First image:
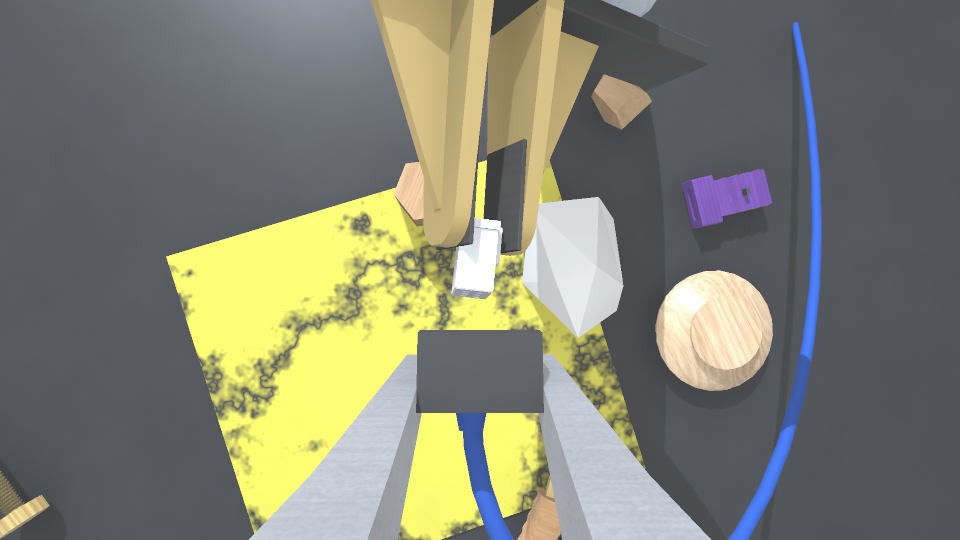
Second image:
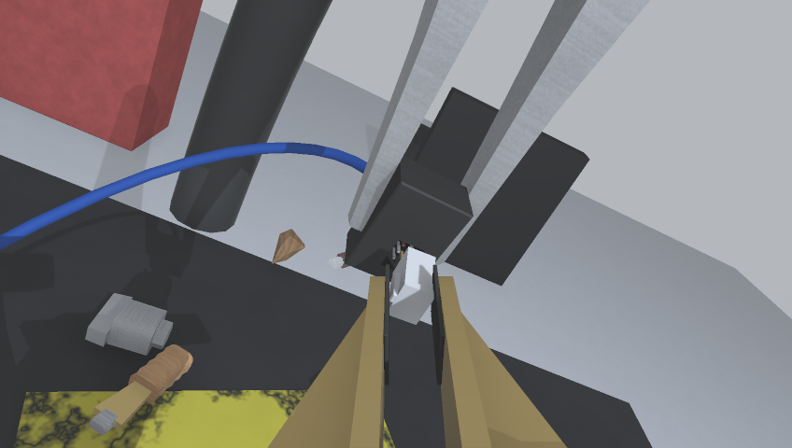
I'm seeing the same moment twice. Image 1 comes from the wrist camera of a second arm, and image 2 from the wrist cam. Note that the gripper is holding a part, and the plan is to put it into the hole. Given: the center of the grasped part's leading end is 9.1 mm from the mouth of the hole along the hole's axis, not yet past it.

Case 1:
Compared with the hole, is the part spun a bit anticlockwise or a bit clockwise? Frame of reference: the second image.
anticlockwise

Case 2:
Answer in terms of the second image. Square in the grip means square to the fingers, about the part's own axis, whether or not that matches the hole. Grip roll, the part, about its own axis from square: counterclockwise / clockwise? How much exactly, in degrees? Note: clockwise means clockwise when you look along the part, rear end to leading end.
Clockwise, 23°

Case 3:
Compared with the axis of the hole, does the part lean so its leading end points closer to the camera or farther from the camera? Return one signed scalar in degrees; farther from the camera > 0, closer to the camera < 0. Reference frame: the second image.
1

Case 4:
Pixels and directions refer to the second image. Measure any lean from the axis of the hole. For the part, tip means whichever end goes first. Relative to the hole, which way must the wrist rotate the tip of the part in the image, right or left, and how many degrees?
Left, 6 degrees

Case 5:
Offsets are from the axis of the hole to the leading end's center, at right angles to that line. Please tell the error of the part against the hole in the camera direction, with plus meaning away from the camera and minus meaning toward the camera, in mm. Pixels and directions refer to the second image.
-5 mm

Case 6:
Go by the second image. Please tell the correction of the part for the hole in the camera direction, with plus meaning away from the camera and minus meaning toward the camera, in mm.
+5 mm

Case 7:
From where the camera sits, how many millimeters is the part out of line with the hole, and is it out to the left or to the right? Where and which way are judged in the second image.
3 mm, to the right
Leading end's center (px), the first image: (471, 294)
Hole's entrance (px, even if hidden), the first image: (471, 335)
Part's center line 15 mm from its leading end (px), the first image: (477, 231)
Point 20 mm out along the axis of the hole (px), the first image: (471, 252)
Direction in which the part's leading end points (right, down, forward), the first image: [-0.09, 0.97, -0.20]
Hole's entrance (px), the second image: (402, 257)
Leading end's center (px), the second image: (413, 264)
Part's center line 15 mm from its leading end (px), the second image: (410, 301)
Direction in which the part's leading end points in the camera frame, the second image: [0.08, -0.60, 0.80]
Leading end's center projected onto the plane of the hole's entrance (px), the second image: (412, 244)
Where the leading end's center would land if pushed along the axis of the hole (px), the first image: (471, 333)
